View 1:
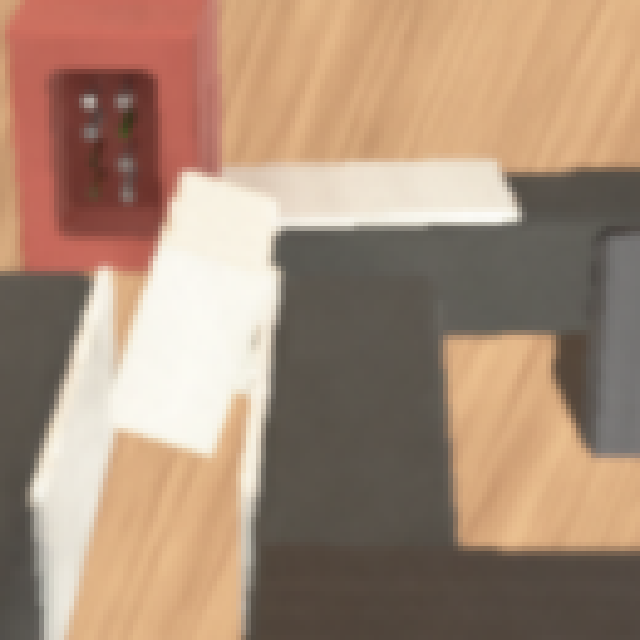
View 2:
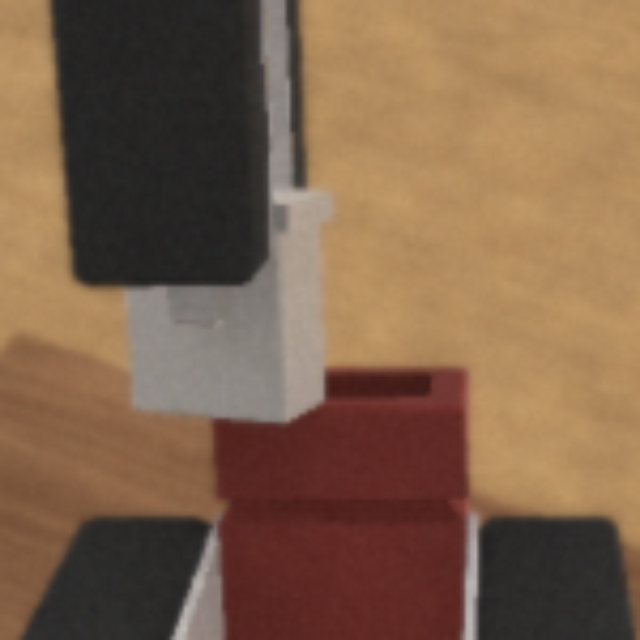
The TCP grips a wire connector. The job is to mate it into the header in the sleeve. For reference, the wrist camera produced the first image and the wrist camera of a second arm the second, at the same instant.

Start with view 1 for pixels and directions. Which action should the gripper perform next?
Twist the wire connector 18 degrees anticlockwise, as seen from its tail end. Shift the wire connector 9.3 mm to the left and 6.0 mm nearer to the camera. Then push it straight in.
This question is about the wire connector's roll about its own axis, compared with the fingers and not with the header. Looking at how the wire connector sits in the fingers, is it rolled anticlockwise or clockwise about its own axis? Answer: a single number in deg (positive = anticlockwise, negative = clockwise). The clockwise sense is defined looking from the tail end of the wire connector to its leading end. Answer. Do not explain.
-18
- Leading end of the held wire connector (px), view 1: [206, 258]
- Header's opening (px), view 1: [106, 156]
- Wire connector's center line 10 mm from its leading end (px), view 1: [194, 314]
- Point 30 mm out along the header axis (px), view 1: [44, 335]
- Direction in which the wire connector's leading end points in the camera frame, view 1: [0.02, -0.42, 0.91]
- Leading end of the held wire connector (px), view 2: [230, 406]
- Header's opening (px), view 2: [345, 385]
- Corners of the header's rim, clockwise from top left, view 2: [267, 374], [432, 373], [429, 397], [254, 398]
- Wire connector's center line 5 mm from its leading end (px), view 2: [227, 342]
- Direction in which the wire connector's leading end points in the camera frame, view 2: [0.00, 0.95, 0.30]
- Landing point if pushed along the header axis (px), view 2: [230, 409]
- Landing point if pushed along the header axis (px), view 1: [206, 257]
